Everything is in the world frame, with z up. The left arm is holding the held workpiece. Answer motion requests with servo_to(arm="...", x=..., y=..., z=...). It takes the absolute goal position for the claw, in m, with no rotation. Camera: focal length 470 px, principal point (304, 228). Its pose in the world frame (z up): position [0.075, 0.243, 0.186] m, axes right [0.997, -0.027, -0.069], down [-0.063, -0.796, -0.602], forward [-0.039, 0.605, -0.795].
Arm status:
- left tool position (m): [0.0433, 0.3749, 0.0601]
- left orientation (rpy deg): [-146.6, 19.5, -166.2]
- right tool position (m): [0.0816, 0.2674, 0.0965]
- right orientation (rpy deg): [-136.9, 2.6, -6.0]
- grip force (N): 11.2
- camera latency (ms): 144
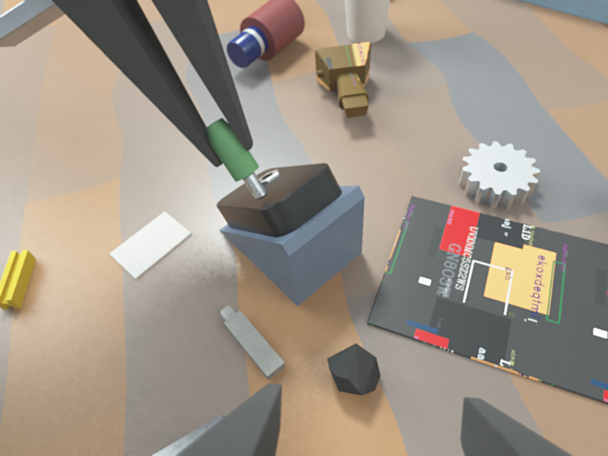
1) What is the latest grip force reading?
11.2 N
